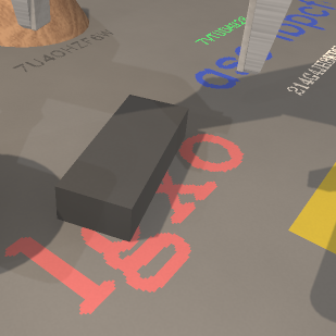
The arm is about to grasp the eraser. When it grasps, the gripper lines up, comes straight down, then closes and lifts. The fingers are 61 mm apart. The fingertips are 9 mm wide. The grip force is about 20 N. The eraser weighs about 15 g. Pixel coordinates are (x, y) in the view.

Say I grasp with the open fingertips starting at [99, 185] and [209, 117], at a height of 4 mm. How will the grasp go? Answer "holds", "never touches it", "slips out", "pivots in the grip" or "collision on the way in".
collision on the way in
